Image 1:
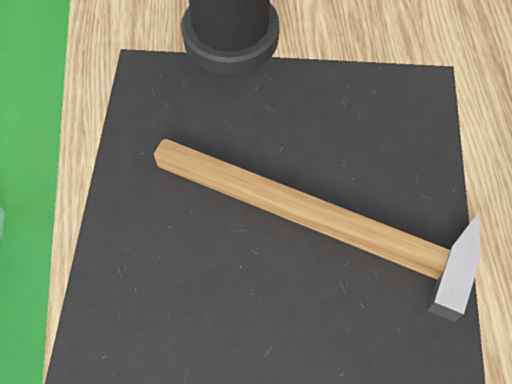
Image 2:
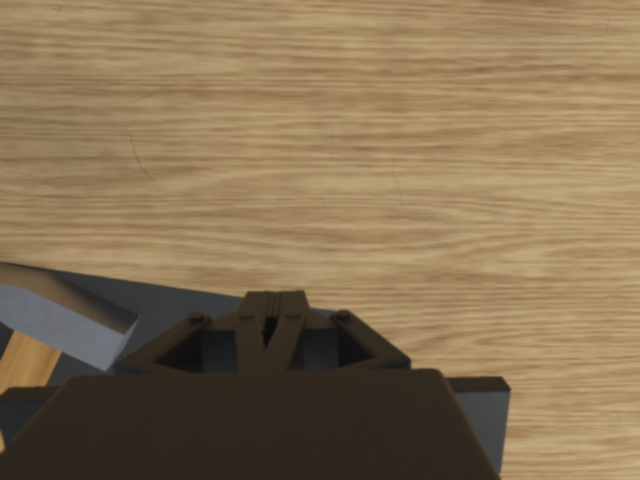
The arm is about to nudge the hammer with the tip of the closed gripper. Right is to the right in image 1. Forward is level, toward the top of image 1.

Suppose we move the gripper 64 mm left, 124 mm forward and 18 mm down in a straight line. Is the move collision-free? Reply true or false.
true
